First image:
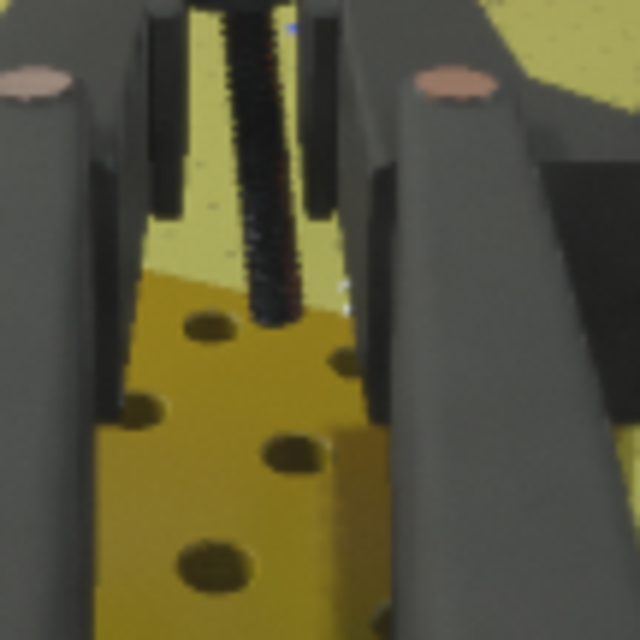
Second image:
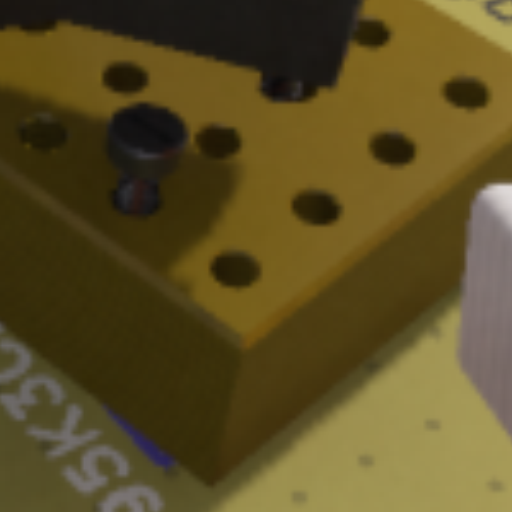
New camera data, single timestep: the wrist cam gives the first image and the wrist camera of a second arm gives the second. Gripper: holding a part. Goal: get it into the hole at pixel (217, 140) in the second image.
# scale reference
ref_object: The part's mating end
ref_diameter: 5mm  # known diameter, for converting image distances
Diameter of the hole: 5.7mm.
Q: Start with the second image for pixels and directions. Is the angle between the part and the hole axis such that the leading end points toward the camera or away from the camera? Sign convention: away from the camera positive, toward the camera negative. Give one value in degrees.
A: -5
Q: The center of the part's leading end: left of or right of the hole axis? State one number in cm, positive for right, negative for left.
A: 0.57
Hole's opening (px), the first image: x=297, y=452
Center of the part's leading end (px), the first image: x=277, y=317
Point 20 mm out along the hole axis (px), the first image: x=299, y=231
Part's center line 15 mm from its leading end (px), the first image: x=260, y=146
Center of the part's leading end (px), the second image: x=276, y=91
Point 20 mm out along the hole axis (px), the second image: x=242, y=20
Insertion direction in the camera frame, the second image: [0.00, 0.73, 0.68]
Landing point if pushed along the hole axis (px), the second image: x=264, y=144
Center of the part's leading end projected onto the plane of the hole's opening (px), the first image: x=277, y=414
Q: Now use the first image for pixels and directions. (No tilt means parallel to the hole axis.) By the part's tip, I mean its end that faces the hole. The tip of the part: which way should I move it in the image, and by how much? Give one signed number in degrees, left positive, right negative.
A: 6°
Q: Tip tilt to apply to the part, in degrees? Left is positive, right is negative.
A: +6°
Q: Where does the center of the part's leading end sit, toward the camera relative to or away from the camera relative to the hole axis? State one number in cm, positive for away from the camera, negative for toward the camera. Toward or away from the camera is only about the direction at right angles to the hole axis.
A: 0.55
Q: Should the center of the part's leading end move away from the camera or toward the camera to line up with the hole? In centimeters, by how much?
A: 0.55 cm toward
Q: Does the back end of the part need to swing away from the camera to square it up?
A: No
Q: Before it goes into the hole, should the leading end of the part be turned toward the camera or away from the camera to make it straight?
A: away
